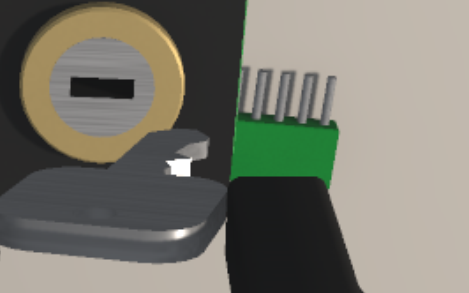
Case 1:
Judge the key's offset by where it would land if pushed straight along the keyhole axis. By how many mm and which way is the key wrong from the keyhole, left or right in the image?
10 mm right
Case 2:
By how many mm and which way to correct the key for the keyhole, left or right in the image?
10 mm left
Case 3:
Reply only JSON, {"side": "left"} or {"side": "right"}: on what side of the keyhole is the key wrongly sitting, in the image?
{"side": "right"}
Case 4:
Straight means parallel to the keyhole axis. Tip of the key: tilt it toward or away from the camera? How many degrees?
Toward, 10°
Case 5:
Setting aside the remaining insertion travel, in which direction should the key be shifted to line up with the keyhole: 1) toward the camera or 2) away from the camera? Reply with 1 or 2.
2
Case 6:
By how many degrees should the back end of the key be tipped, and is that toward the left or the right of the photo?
14°, toward the right.
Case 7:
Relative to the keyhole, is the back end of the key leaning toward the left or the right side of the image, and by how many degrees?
Toward the left side, 14 degrees
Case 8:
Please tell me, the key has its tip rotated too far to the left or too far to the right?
Too far to the right.
